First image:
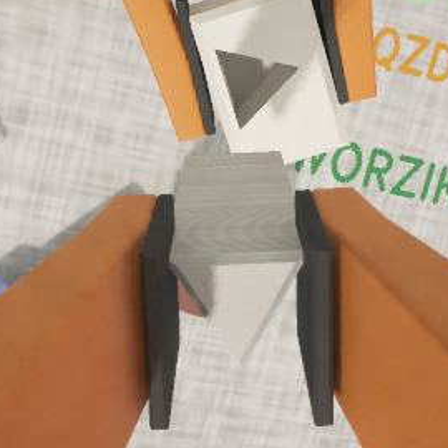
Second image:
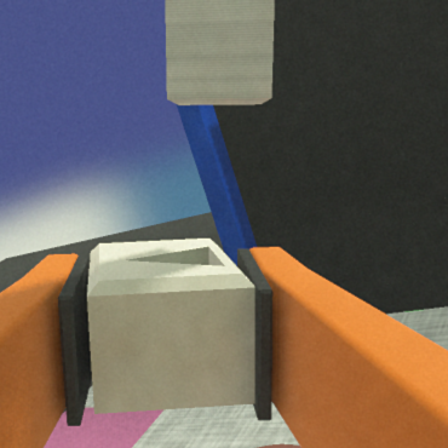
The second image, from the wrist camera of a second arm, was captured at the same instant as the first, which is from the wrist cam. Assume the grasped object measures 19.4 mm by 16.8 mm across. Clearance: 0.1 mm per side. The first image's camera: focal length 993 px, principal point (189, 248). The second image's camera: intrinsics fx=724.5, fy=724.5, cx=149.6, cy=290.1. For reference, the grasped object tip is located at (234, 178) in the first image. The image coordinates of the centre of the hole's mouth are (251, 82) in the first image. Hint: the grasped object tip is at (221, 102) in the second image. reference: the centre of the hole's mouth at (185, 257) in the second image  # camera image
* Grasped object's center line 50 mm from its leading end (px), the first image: (236, 241)
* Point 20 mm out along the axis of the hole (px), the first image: (257, 102)
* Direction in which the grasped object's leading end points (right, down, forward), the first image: [0.04, -0.27, 0.96]
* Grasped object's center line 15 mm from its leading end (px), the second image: (221, 19)
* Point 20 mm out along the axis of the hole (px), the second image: (182, 147)
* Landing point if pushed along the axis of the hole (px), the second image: (223, 243)
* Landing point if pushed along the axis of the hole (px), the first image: (228, 143)

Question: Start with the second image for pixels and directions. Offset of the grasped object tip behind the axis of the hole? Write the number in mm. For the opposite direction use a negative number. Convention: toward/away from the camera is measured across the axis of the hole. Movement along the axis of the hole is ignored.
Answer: 13.2

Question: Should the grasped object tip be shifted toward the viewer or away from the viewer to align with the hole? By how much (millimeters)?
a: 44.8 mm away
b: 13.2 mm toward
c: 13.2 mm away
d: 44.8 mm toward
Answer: b

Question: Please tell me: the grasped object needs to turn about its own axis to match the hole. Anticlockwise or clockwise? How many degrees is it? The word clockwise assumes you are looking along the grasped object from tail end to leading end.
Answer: Clockwise, 15.3°

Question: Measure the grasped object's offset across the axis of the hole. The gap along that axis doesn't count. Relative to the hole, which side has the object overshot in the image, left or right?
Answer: Right

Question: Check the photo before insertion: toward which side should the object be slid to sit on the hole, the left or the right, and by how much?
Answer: The left, 7.3 mm

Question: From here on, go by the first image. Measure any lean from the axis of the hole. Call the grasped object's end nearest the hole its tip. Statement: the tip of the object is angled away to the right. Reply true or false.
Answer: true

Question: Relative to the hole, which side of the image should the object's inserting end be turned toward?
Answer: Left

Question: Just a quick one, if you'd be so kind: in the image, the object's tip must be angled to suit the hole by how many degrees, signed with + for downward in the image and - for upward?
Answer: -5.6°

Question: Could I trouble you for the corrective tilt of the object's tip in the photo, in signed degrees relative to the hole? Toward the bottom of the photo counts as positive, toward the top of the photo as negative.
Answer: -5.6°
